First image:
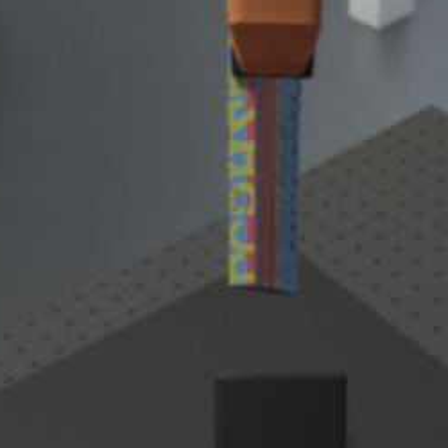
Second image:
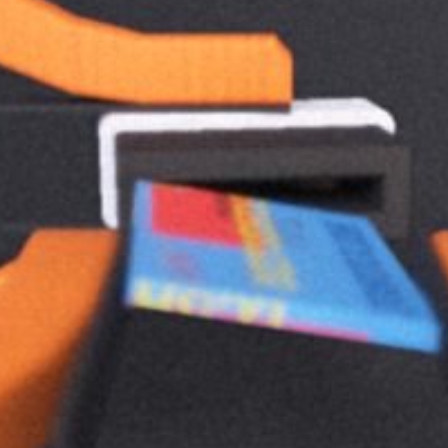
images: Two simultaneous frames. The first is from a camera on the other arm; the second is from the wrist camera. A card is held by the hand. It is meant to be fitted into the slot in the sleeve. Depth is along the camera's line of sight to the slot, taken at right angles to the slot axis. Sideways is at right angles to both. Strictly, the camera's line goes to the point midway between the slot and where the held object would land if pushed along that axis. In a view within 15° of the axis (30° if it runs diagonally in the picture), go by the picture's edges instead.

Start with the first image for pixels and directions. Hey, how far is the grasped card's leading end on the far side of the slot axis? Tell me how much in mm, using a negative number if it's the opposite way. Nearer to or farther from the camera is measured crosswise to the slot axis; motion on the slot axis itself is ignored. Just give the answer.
-2.8
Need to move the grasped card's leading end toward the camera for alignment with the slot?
No
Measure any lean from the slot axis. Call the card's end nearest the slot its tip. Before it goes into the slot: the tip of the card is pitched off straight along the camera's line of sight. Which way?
Away from the lens
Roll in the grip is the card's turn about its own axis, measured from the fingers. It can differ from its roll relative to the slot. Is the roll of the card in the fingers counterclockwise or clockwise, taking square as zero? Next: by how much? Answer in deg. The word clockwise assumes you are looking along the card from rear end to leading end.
Clockwise, 11 deg
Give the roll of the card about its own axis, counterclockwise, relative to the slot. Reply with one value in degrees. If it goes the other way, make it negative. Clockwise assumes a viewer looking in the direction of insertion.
-11
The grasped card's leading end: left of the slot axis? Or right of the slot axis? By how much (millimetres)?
Left, 0.9 mm
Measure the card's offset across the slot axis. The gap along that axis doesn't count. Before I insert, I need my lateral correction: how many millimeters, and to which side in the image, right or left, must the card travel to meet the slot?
0.9 mm, right
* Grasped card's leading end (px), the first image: (267, 291)
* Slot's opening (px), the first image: (276, 371)
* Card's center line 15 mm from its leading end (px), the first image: (268, 123)
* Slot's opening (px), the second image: (267, 199)
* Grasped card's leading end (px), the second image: (251, 209)
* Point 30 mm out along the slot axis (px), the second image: (321, 285)
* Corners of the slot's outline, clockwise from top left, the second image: (147, 184), (383, 176), (382, 213), (148, 222)
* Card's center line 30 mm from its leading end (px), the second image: (284, 307)
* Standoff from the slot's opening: 7.6 mm
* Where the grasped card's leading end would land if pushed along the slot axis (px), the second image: (241, 191)
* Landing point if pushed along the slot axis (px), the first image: (267, 371)
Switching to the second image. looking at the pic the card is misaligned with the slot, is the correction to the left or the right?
to the right
